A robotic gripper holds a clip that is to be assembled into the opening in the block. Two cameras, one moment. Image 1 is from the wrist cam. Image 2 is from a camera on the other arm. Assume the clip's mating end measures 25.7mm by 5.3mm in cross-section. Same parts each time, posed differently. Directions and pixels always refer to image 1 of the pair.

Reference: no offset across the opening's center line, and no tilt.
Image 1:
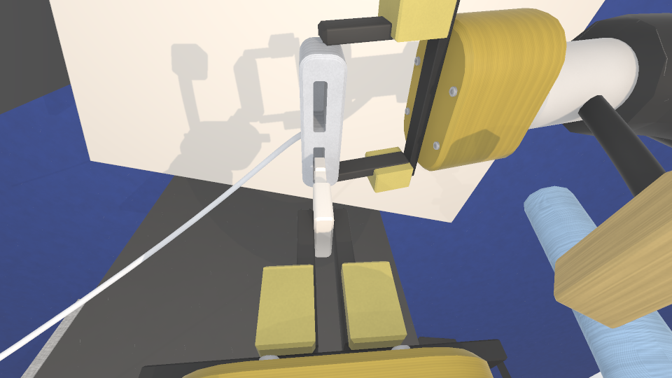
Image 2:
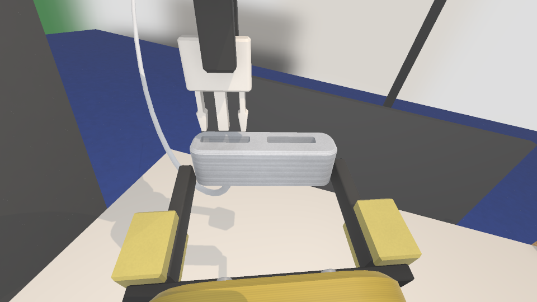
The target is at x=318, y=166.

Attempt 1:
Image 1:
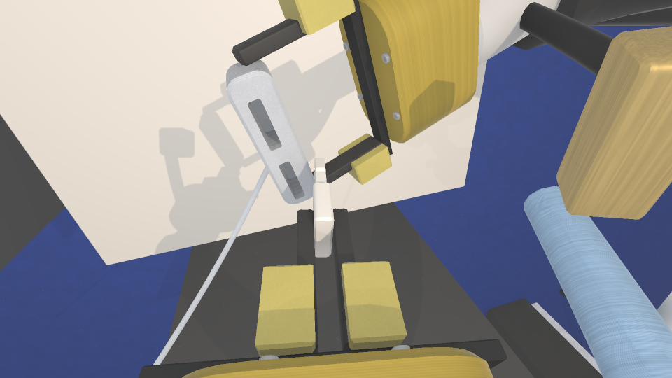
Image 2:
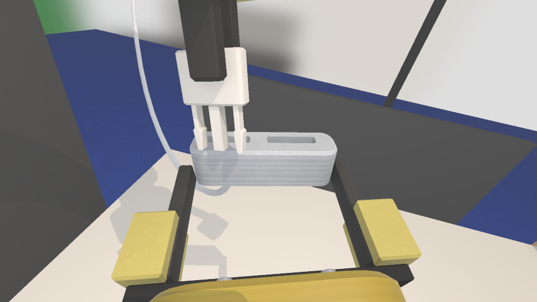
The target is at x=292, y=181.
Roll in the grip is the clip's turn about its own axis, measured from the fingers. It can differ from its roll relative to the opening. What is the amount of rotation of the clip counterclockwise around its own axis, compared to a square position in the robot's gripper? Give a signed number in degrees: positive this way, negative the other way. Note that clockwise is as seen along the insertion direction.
0

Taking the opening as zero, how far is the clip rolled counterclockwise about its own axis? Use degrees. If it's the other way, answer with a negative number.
-17
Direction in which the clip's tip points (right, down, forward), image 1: [-0.08, -0.70, 0.71]
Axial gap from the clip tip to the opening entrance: 4.0 mm

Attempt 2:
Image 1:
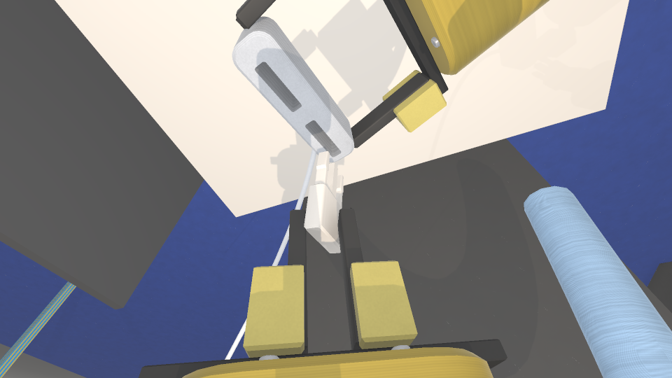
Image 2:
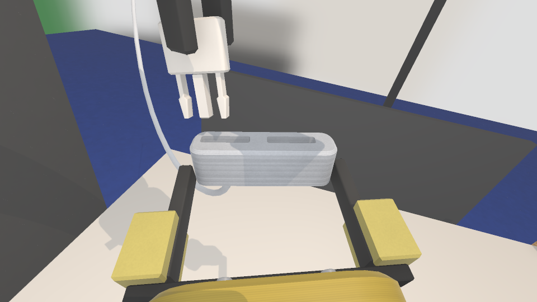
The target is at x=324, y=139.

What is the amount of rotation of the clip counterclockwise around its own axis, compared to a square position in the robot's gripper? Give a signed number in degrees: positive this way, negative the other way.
26

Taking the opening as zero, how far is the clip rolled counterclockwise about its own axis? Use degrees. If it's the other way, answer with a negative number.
-12
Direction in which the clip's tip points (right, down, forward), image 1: [0.06, -0.82, 0.57]
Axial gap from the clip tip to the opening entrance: 12.4 mm

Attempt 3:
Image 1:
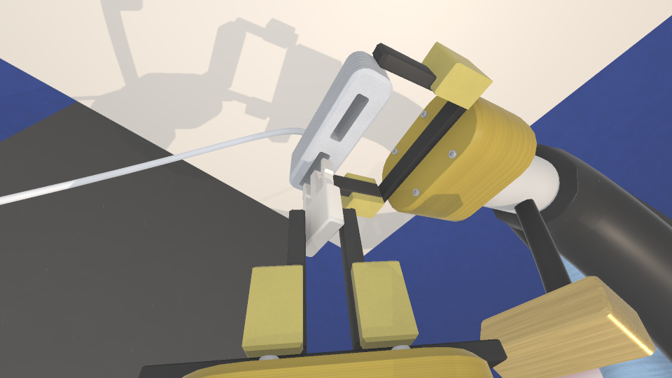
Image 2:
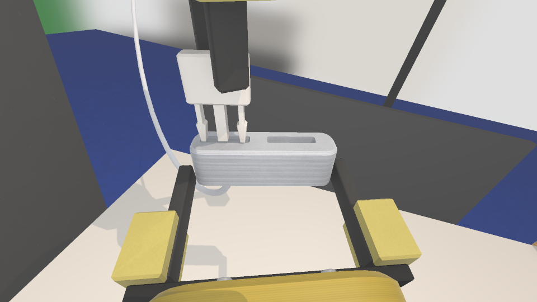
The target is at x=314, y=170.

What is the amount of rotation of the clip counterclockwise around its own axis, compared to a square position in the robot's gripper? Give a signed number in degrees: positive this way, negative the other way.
-28

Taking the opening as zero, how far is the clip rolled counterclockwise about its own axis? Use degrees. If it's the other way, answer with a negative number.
-2
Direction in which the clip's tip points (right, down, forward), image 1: [-0.08, -0.70, 0.71]
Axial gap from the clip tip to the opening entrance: 1.3 mm

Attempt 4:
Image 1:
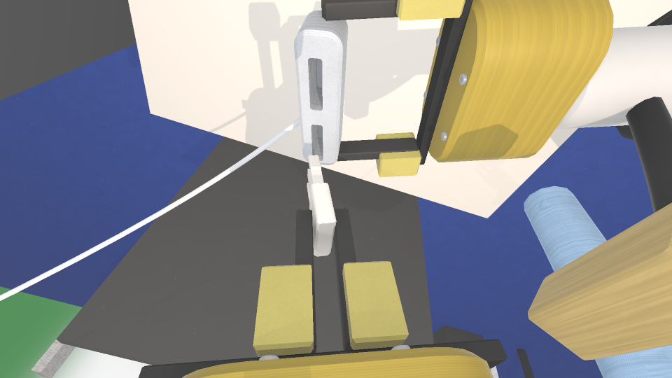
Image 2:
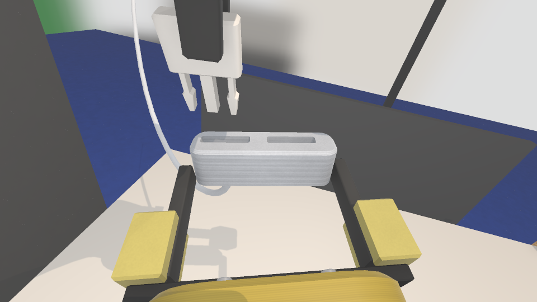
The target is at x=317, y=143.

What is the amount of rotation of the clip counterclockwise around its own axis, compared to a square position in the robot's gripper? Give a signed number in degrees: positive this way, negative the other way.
-3

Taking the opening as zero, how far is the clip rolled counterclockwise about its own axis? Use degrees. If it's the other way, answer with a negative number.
-5
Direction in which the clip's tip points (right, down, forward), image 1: [-0.18, -0.74, 0.65]
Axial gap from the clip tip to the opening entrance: 17.8 mm
